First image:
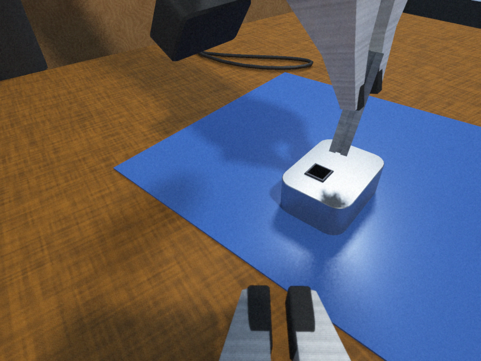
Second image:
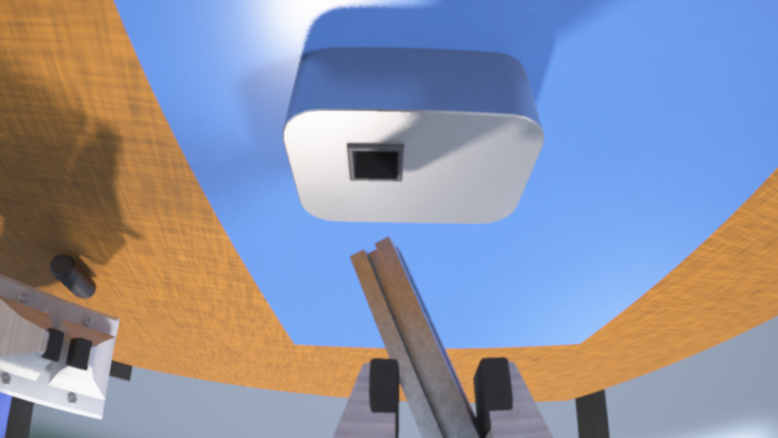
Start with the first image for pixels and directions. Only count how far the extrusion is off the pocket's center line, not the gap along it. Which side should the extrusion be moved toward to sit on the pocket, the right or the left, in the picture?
left
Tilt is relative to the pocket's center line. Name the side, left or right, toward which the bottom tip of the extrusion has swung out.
left
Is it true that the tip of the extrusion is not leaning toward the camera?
No
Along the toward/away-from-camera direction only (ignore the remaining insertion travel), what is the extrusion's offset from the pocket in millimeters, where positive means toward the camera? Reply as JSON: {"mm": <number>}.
{"mm": 3}
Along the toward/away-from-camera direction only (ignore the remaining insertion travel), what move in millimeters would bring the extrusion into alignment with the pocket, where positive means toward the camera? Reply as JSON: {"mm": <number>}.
{"mm": -3}
